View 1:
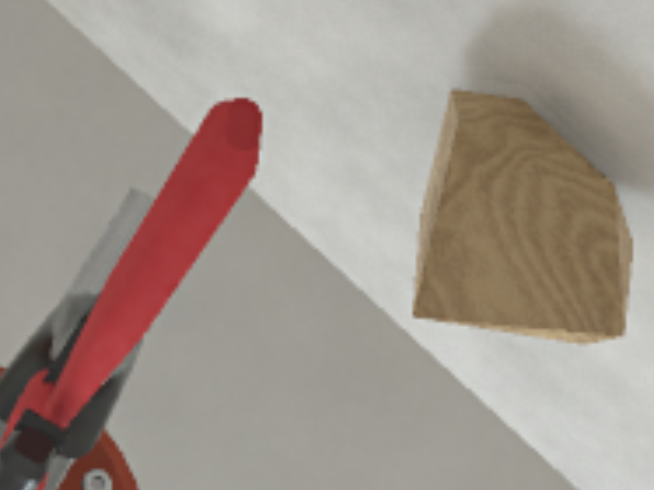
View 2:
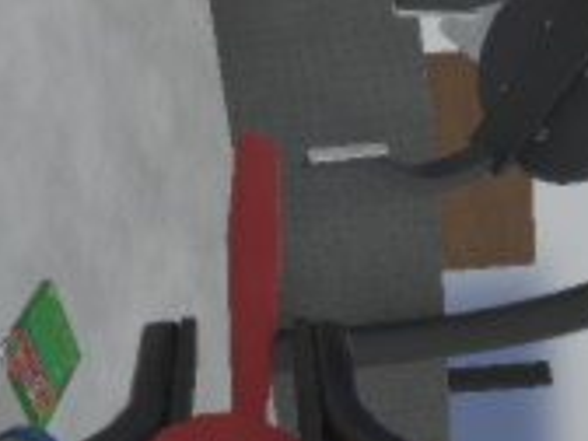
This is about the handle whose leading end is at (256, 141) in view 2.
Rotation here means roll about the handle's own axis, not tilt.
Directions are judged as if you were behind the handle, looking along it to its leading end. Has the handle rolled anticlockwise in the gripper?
no
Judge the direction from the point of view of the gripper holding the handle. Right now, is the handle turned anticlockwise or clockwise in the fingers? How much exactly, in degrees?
21 degrees clockwise
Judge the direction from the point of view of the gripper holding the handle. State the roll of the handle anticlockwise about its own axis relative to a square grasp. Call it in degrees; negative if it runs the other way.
-21
